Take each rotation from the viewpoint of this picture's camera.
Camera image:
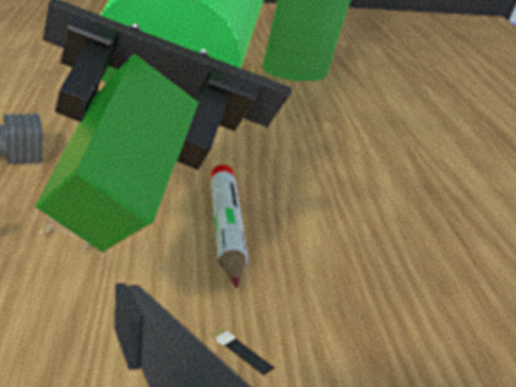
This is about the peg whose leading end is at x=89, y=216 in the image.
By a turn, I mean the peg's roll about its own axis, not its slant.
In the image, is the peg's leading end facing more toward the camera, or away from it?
toward
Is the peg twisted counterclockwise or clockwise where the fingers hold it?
clockwise
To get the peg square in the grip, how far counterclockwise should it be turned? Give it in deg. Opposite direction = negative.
19.9
